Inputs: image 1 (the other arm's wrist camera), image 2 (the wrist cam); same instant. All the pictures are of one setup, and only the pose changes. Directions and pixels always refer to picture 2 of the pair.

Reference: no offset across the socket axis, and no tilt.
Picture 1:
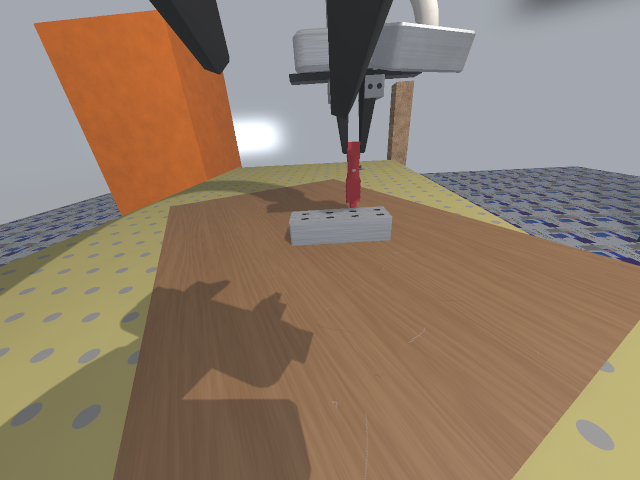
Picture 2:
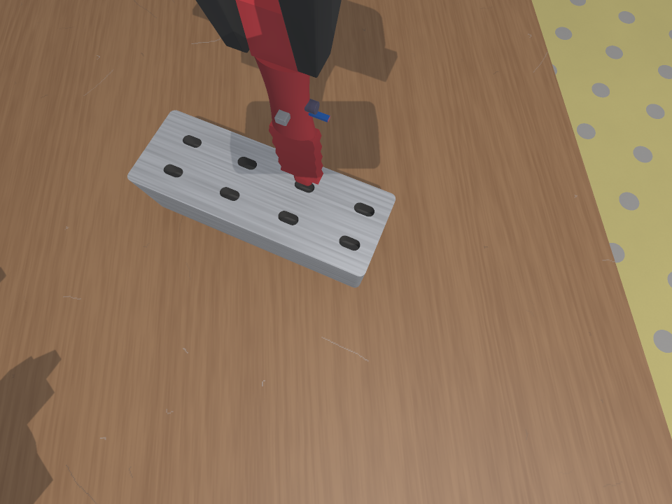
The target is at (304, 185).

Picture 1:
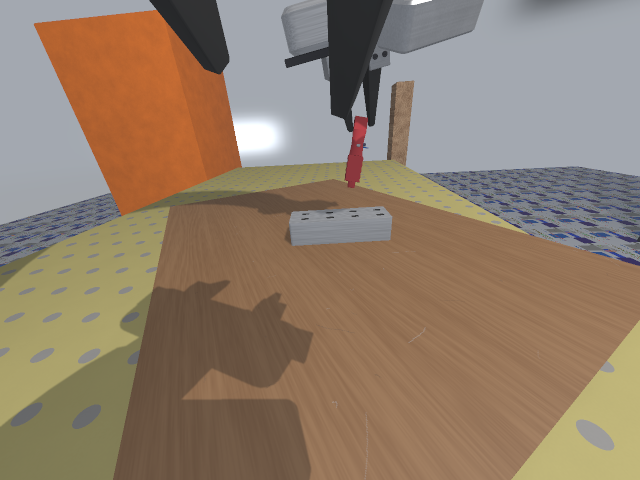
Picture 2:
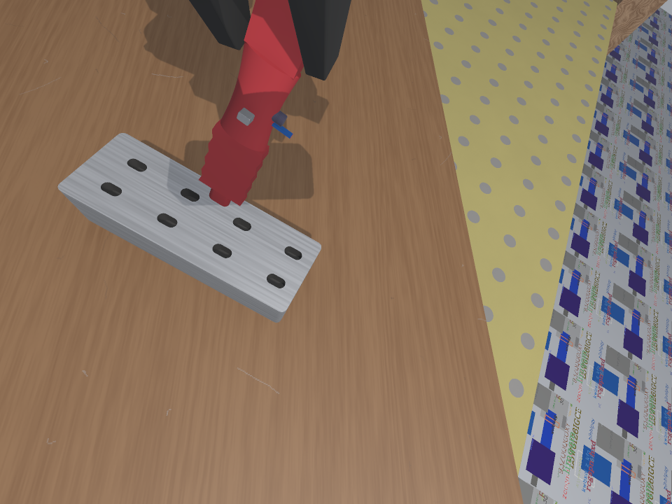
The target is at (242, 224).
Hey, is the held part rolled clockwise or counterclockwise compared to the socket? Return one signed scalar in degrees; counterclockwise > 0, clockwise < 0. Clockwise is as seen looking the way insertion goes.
+4
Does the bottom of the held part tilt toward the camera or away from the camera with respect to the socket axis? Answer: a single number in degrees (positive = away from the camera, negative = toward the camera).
-5
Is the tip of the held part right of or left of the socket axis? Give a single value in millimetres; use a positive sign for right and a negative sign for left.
-8
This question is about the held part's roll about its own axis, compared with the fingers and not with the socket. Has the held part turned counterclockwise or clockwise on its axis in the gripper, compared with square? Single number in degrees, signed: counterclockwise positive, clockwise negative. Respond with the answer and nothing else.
+5
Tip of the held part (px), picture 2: (219, 199)

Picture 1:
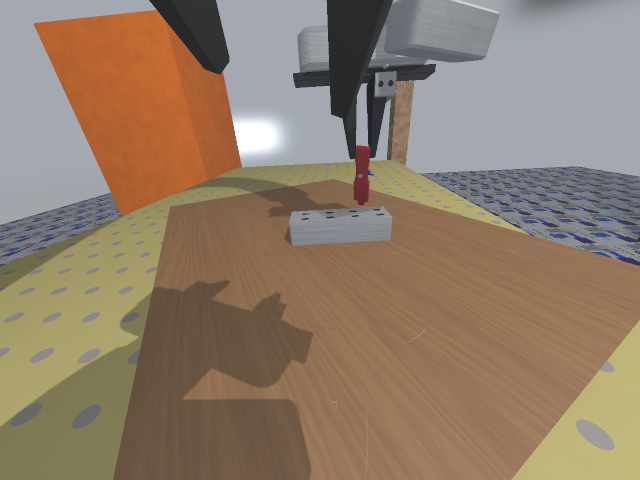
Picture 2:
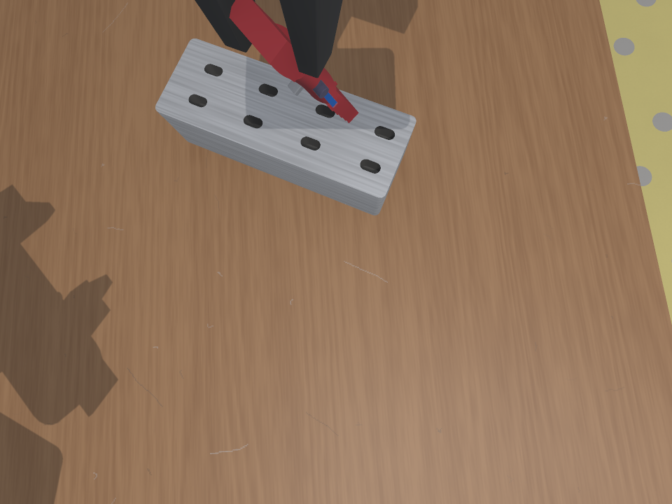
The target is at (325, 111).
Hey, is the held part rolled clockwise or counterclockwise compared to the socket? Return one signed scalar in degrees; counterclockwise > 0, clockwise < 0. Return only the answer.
-28
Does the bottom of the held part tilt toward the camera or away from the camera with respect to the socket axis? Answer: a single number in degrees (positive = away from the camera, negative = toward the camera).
+21
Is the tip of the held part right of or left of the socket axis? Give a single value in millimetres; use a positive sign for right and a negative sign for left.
+8
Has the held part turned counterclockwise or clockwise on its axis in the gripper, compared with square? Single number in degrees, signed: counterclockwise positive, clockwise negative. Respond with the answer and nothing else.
-27
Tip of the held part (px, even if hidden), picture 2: (344, 106)
